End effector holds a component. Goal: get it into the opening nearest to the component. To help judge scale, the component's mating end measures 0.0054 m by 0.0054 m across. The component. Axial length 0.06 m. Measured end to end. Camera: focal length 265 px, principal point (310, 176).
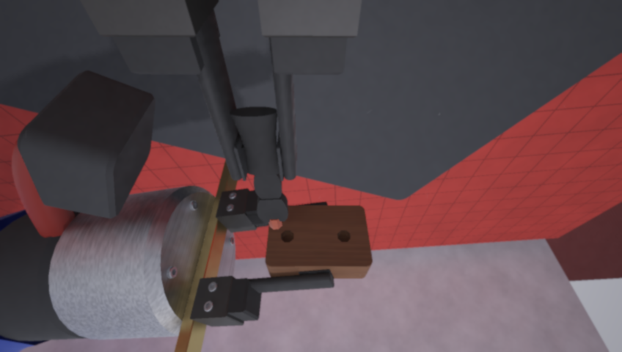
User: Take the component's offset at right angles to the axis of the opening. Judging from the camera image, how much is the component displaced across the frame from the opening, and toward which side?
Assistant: 4.0 mm toward the left
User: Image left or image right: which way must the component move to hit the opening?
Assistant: Image right
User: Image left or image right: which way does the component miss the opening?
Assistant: Image left
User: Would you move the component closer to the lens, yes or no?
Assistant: Yes
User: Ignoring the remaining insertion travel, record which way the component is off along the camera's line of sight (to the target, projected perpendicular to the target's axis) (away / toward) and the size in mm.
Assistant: Away, 1.7 mm
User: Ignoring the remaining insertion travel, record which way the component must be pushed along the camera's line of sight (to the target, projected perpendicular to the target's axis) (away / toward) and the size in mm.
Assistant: Toward, 1.7 mm
